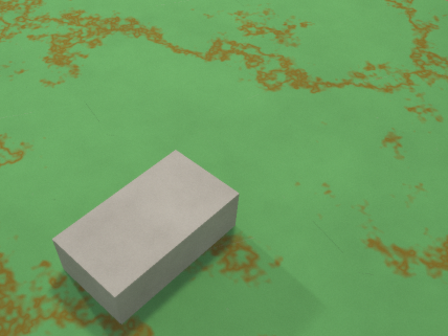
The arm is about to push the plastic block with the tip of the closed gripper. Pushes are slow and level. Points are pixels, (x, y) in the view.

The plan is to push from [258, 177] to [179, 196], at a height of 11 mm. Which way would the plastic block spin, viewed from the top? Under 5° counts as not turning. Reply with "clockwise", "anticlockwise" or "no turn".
anticlockwise
